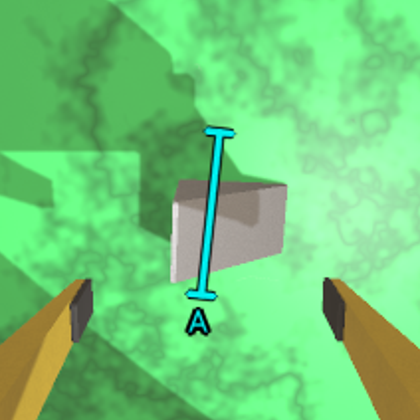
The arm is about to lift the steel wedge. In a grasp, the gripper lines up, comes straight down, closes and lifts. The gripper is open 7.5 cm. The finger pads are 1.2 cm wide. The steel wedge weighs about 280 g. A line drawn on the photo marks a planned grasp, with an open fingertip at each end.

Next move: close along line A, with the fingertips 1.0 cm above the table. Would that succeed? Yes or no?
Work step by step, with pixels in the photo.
Open fingertips: (201, 294) and (219, 132)
Way in: clear.
The fingers overlap it by 2.6 cm from their tips.
Width at the pads: 3.1 cm
Once gripped, the pads press on it head-on.
Weight: about 280 g
Center of mass: (216, 223), 0.3 cm horizontally from the middle of where it's gripped
The pads can hold that.
Answer: Yes
